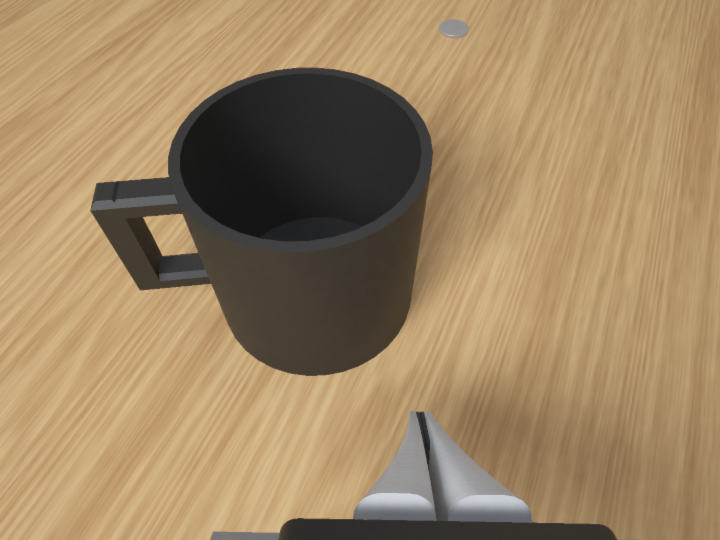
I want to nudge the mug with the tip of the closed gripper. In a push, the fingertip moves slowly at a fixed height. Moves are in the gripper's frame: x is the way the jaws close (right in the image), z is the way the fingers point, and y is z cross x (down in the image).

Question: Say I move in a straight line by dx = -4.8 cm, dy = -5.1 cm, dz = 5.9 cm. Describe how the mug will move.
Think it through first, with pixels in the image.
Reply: The push goes from (418, 431) to (287, 229).
In the image, it goes mostly up.
The center of mass is at (296, 242).
The push's line passes through the center of mass.
Pushing up, through the center of mass, slides it with almost no turn.
Answer: It slides along with almost no turn.

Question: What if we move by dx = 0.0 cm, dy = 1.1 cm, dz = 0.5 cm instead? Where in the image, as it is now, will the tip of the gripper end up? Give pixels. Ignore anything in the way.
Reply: (415, 453)

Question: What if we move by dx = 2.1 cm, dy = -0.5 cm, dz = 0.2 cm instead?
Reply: (489, 414)

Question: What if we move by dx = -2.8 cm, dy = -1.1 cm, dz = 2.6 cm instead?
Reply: (332, 360)

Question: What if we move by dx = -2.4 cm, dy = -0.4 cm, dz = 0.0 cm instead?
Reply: (339, 418)

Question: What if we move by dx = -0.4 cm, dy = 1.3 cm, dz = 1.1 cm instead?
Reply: (400, 447)
